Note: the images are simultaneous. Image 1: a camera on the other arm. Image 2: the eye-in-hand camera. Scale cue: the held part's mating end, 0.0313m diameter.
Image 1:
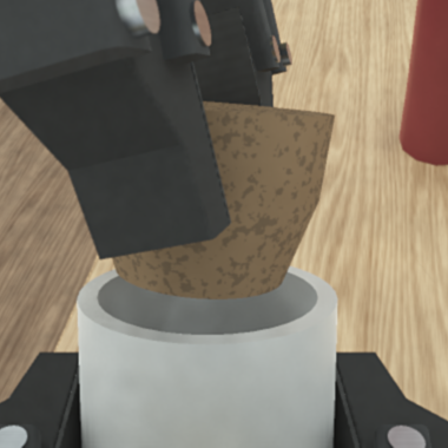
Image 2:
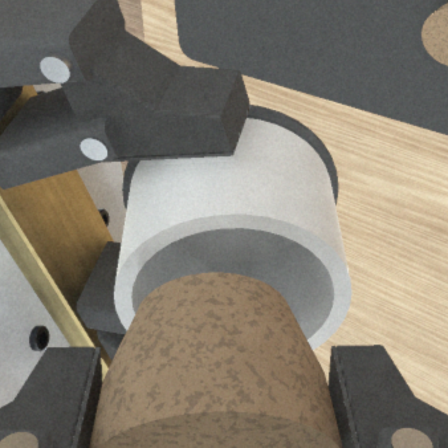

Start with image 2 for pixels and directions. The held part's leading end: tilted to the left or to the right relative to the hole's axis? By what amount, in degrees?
1° left

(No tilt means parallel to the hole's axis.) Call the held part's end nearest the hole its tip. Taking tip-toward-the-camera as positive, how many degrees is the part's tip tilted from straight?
4 degrees

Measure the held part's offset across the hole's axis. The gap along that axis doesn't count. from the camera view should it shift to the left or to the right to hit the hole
to the right

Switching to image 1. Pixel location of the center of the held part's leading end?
x=199, y=269

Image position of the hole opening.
x=207, y=291

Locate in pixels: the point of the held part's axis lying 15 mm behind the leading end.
x=207, y=165

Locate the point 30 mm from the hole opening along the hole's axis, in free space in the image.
x=207, y=85

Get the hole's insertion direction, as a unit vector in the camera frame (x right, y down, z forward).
[0.00, 0.99, 0.14]

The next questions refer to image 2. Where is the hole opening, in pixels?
x=233, y=301

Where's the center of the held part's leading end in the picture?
x=213, y=321

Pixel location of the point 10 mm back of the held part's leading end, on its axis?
x=214, y=381

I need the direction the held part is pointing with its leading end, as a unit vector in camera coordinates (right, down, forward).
[-0.04, -0.65, 0.76]

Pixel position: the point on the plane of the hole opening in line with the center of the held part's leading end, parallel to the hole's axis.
x=213, y=300

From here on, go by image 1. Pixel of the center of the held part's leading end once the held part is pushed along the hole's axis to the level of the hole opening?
x=199, y=297

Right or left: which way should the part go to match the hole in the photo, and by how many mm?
Right, 1.1 mm

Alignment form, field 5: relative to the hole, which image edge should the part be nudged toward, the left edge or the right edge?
Right edge

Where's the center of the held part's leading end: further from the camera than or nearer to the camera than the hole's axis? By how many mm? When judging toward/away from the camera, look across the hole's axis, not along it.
2.9 mm nearer

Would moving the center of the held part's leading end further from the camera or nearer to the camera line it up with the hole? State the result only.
further
